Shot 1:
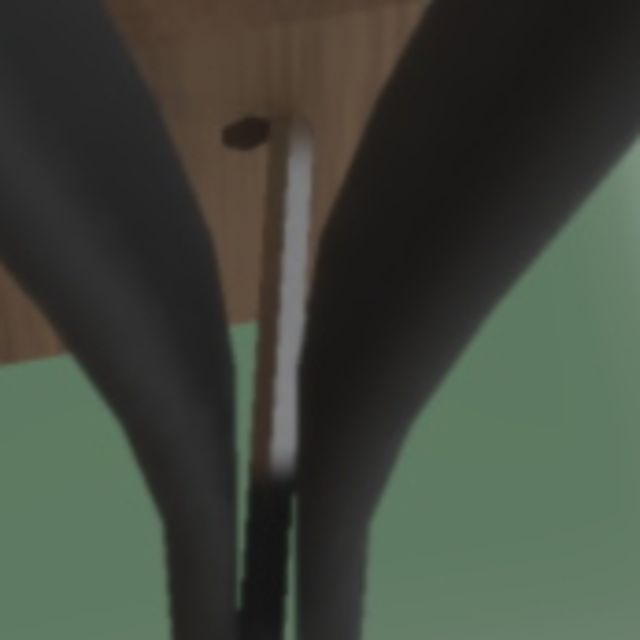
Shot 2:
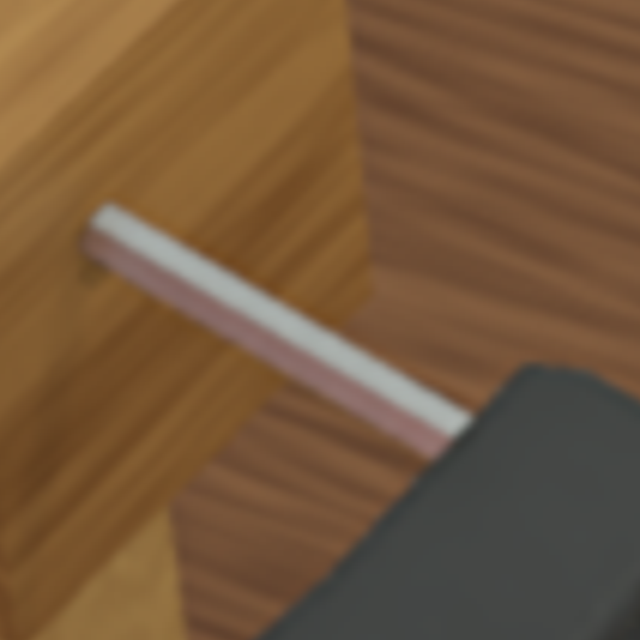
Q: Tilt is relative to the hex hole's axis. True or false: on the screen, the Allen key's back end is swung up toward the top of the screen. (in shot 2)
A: False

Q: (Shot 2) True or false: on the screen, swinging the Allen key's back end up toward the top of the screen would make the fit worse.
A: False

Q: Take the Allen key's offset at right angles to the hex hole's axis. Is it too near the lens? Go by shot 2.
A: Yes

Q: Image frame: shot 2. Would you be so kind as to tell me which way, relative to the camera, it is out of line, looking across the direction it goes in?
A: Toward the camera

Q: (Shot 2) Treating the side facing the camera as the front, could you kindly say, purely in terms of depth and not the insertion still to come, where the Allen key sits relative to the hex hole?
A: In front of it

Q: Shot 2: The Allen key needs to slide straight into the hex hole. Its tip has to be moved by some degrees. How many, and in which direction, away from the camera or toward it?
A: 13 degrees, away from the camera.

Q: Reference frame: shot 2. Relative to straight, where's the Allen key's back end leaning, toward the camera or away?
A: It's leaning away from the camera.

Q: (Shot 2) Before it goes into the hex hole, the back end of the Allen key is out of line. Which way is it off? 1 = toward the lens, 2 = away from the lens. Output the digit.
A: 2

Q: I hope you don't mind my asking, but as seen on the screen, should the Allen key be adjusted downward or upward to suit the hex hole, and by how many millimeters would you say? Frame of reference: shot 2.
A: Downward, 1.2 mm

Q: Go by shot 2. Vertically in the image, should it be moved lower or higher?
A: Lower

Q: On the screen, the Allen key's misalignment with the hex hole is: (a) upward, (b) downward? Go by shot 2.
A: (a) upward
